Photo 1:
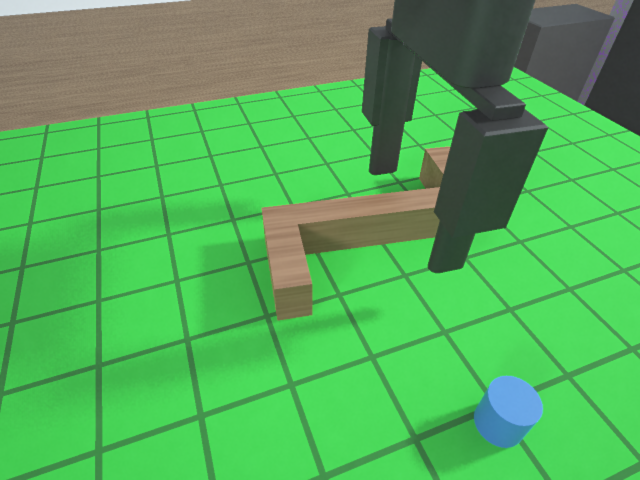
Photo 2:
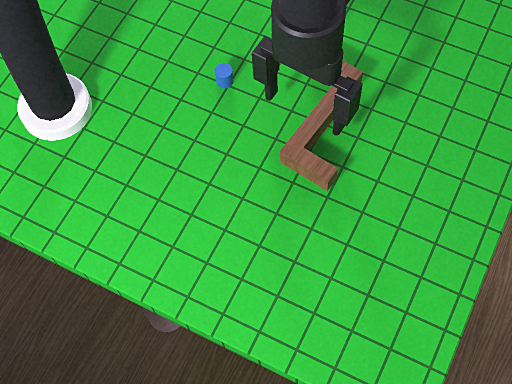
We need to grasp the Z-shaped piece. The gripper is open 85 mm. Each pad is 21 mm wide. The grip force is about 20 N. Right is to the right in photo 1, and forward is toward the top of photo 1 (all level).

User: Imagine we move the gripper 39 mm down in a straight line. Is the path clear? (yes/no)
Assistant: no
